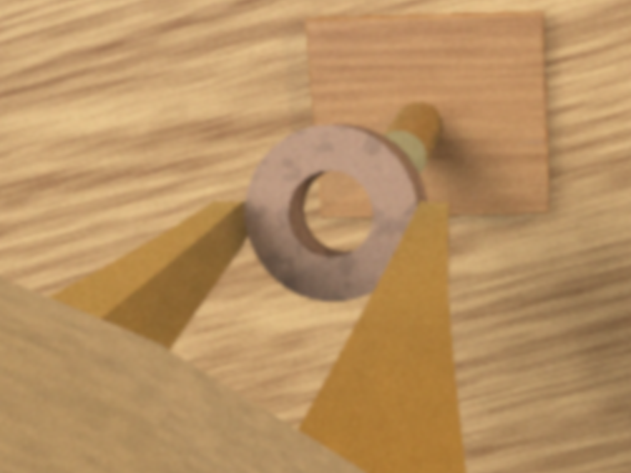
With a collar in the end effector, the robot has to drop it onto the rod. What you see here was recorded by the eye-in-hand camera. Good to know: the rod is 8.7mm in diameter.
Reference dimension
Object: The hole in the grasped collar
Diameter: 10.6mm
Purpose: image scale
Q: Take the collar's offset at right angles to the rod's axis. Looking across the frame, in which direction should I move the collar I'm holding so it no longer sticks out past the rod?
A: To the right.
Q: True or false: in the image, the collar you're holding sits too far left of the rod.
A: True
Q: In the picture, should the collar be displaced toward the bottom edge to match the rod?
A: Yes
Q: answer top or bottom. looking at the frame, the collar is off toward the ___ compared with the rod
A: top
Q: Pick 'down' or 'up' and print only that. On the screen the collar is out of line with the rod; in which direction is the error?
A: up
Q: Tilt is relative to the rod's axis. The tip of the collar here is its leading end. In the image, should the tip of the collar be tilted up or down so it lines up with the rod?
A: up
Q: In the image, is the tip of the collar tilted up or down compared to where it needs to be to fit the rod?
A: down
